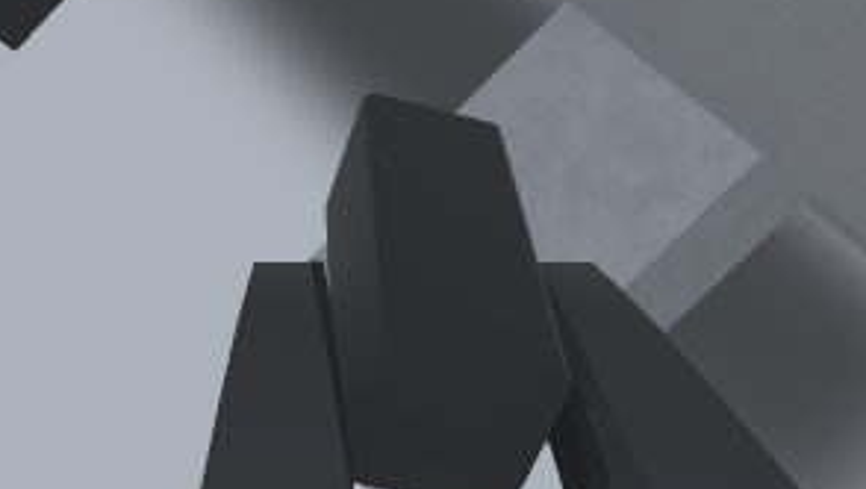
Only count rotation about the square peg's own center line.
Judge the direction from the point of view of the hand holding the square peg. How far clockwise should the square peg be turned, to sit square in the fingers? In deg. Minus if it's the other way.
-14
